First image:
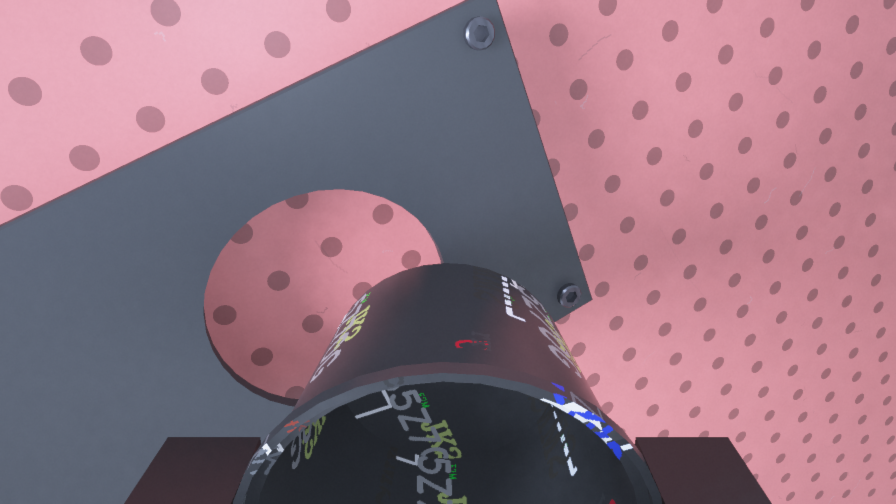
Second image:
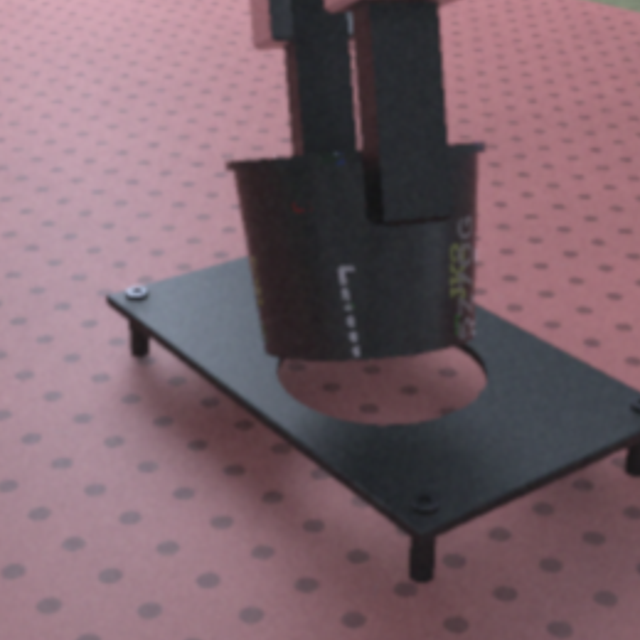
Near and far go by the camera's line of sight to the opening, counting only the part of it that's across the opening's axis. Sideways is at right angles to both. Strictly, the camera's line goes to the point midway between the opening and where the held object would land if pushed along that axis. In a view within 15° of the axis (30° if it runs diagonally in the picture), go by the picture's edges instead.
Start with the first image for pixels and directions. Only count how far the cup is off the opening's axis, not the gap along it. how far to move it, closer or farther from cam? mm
closer, 13.5 mm
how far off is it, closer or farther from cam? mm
farther, 13.5 mm
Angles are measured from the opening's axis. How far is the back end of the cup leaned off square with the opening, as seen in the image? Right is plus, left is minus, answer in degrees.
-19°
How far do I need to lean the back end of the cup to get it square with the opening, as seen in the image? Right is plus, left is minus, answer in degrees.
19°
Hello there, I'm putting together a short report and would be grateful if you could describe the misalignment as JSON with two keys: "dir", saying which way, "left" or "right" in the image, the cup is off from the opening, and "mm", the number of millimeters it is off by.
{"dir": "right", "mm": 13.3}
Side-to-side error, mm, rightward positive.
13.3 mm
